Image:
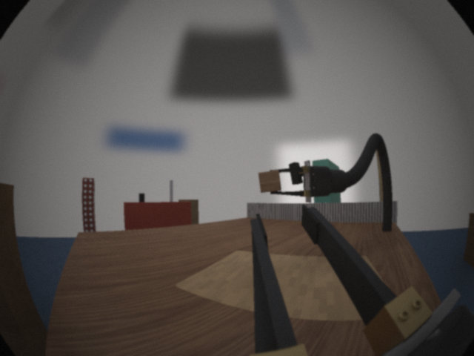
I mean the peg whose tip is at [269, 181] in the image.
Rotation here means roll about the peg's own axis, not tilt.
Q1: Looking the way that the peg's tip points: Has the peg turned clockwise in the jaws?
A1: Yes
